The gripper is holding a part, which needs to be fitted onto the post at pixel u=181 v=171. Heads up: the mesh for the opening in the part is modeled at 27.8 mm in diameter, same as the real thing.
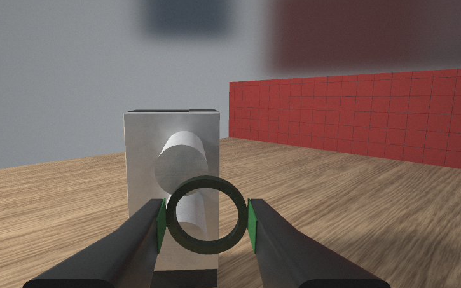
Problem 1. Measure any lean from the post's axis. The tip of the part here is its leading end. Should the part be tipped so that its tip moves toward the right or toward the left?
Its tip should move toward the left.
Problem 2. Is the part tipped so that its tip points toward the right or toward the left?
Its tip points toward the right.
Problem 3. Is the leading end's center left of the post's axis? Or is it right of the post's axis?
right
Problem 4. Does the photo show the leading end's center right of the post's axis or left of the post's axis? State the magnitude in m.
right, 0.0112 m
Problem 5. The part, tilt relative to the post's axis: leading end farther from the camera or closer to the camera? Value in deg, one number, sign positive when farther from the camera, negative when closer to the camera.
-4
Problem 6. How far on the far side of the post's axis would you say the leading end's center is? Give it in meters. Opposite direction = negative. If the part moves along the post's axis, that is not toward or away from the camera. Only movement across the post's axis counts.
0.0166
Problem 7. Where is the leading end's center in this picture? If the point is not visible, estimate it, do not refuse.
(207, 213)
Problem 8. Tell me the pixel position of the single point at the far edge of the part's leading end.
(207, 248)
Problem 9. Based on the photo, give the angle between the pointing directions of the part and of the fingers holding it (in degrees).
4 deg
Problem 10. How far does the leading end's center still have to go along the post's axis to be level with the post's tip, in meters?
Can't tell exactly from nearly end-on: probably 0.0060 to 0.0200 m. A side view would settle it.
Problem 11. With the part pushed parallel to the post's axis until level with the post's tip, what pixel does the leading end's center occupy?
(205, 203)
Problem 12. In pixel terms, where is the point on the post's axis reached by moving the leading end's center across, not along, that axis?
(180, 177)
